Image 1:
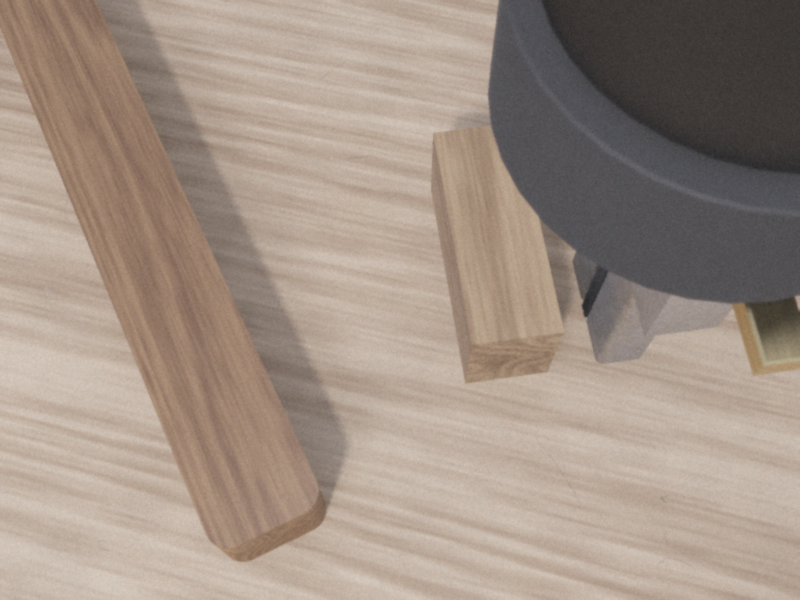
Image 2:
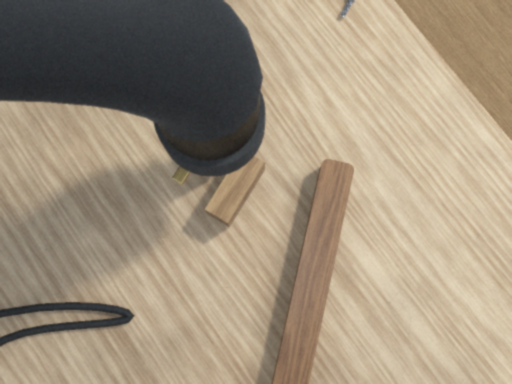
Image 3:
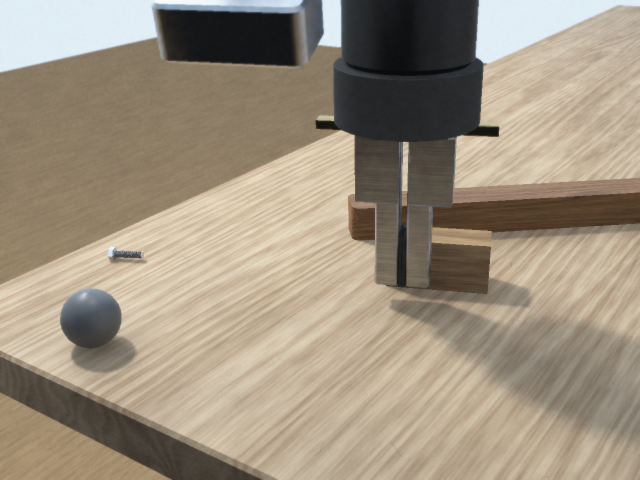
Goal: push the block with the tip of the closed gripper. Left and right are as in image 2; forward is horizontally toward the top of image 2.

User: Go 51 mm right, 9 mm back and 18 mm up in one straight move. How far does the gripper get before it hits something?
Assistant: About 12 mm
